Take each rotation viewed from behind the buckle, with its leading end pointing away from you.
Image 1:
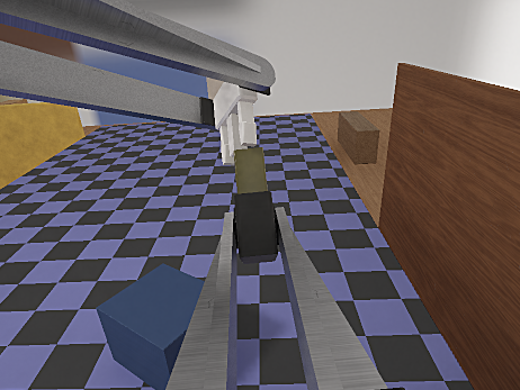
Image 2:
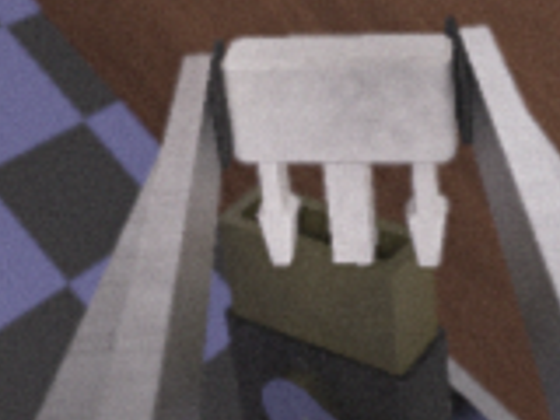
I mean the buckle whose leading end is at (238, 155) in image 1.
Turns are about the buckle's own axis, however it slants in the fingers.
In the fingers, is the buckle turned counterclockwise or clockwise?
clockwise
